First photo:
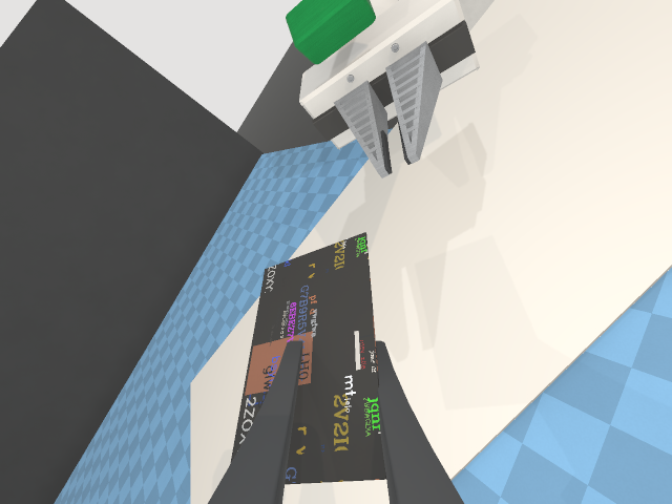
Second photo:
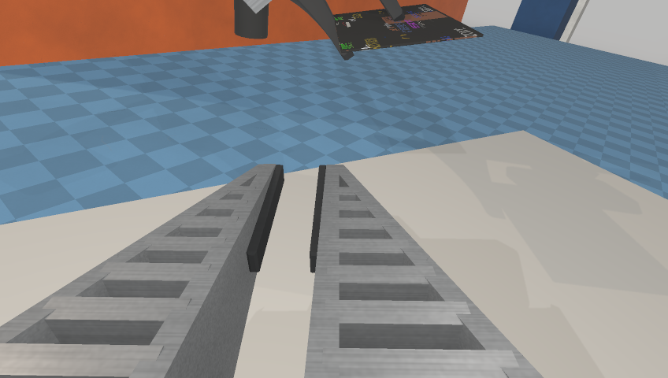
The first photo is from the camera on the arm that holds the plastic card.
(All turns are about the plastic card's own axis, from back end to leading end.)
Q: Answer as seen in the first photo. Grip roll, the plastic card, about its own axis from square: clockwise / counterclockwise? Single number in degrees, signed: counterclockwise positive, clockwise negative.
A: 29
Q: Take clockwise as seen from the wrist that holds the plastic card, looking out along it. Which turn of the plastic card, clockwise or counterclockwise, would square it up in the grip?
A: clockwise
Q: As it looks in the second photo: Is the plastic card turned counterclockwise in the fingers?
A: no
